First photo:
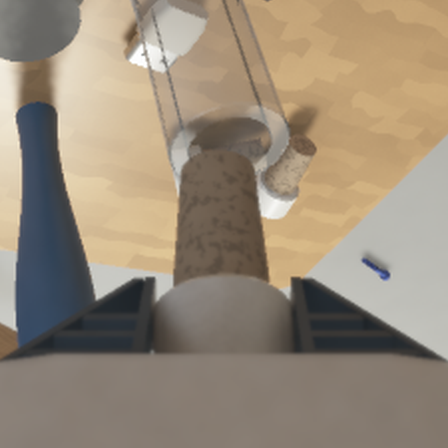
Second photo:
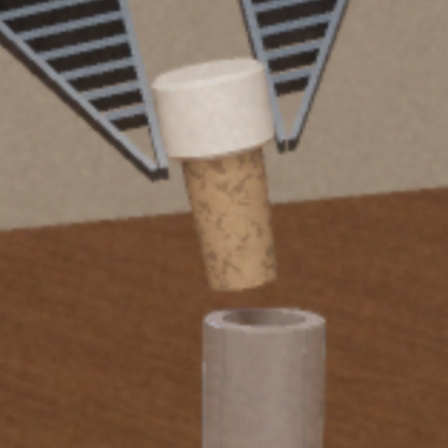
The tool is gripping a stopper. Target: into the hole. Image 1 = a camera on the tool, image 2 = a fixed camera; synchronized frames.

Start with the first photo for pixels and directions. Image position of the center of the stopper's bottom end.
[217, 173]
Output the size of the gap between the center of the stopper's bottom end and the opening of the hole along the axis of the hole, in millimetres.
6.7 mm
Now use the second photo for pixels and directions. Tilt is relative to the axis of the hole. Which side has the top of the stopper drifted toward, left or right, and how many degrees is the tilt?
Left, 10°
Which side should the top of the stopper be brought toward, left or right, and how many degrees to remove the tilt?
Right, 10°
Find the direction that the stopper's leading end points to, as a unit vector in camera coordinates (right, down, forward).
[0.19, 0.96, 0.19]
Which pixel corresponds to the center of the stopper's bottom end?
[243, 280]
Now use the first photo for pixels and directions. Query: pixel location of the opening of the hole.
[230, 147]
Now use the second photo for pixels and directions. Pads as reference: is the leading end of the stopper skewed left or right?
left
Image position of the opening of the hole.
[264, 318]
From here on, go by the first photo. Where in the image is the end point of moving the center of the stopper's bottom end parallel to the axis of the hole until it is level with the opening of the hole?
[209, 143]
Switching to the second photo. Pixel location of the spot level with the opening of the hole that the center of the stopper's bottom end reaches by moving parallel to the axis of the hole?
[243, 316]
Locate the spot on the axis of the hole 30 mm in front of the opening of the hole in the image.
[267, 155]
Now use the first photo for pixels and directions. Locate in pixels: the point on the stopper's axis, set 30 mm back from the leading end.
[223, 337]
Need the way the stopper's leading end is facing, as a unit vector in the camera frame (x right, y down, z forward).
[-0.03, -0.74, 0.67]
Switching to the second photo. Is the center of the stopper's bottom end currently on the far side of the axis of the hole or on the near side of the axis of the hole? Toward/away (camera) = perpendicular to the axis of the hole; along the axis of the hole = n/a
far side
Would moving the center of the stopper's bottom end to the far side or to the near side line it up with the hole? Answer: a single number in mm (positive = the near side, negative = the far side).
1.3
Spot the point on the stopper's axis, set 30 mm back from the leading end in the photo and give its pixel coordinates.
[215, 120]
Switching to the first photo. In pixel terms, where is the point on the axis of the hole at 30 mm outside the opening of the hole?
[273, 293]
